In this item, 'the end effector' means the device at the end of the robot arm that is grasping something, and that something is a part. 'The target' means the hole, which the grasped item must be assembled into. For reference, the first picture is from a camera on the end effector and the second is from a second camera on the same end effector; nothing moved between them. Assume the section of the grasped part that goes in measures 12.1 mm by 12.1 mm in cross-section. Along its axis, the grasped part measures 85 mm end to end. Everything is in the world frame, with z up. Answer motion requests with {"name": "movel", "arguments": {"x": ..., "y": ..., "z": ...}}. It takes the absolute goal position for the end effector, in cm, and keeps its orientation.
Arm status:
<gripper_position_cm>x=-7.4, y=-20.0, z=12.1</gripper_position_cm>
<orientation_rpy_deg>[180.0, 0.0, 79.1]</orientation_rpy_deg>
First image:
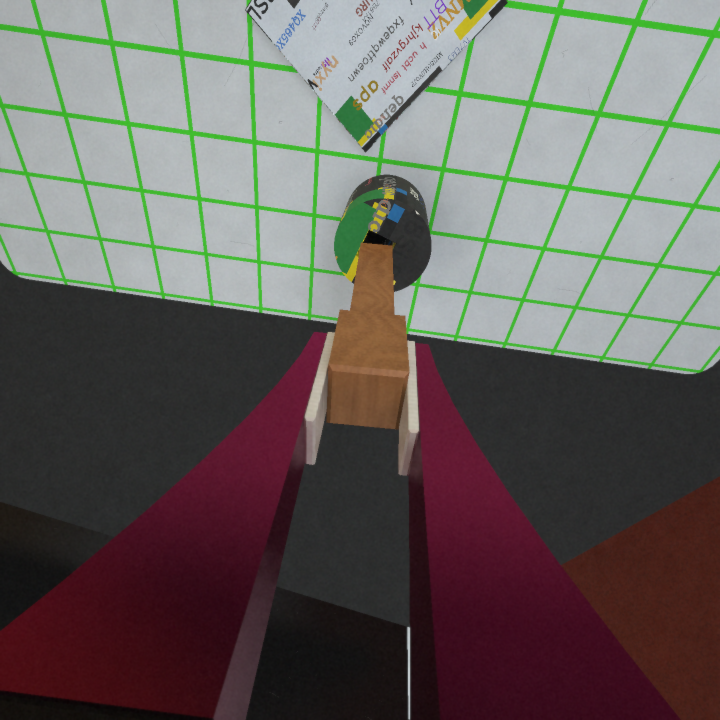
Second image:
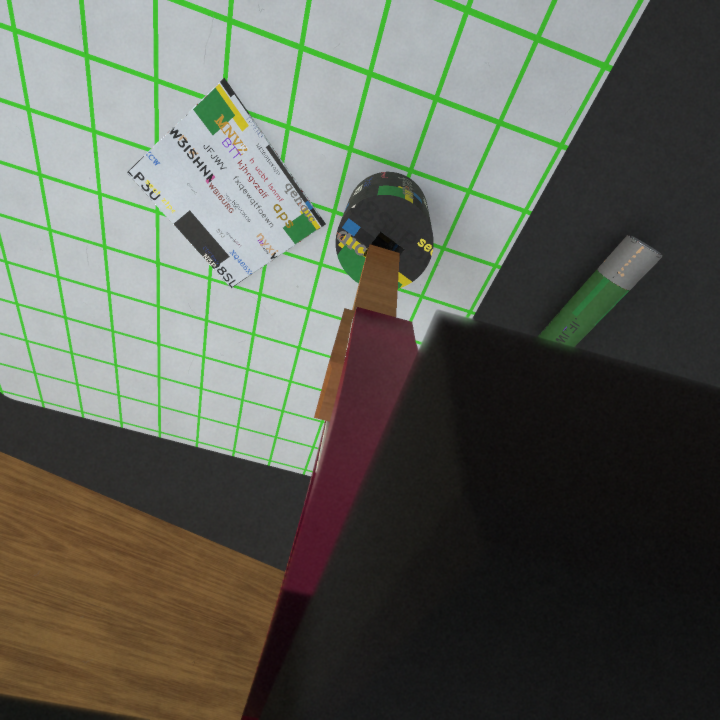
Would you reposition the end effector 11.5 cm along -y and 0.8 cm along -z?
{"name": "movel", "arguments": {"x": -7.4, "y": -31.5, "z": 11.3}}
